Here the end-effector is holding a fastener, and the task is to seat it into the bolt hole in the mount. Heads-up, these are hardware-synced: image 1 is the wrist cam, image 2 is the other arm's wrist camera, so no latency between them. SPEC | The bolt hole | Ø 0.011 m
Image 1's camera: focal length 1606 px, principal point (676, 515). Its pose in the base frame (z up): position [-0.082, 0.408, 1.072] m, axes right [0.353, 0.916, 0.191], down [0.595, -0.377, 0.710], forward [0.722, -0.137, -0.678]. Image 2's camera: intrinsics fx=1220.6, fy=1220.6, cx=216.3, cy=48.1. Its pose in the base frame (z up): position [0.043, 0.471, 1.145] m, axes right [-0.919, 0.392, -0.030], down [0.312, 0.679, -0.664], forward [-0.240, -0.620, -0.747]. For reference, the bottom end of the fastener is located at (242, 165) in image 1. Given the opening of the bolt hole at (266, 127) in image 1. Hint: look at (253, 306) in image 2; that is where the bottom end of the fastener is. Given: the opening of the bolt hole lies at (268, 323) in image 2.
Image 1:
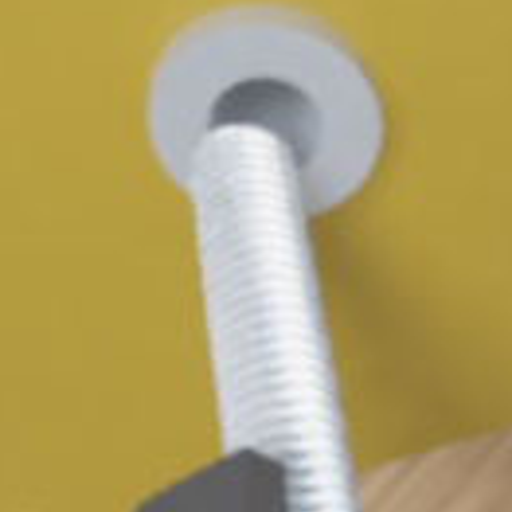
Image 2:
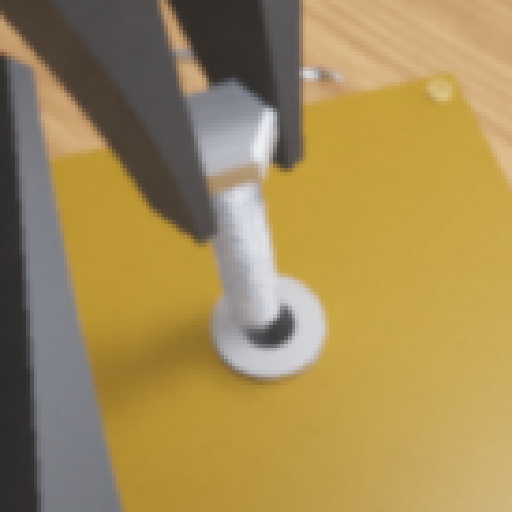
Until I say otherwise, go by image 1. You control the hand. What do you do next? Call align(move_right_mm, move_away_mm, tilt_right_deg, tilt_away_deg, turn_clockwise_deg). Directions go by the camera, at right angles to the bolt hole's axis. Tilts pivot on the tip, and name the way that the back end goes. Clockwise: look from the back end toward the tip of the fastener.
align(2.4, -3.0, -5, -4, 0)
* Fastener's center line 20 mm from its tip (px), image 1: (263, 304)
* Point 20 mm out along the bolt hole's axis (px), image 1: (271, 250)
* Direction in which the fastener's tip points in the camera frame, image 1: [-0.26, -0.75, 0.60]
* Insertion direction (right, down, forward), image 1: [-0.19, -0.71, 0.68]
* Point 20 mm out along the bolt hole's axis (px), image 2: (268, 269)
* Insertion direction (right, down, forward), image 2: [0.03, 0.66, 0.75]
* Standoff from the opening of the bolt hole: 2 mm
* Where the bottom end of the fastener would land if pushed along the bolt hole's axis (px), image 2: (253, 311)
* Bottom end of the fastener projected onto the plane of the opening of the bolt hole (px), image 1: (241, 153)
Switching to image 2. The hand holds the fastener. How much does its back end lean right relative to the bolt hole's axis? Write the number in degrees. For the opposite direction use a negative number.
-5
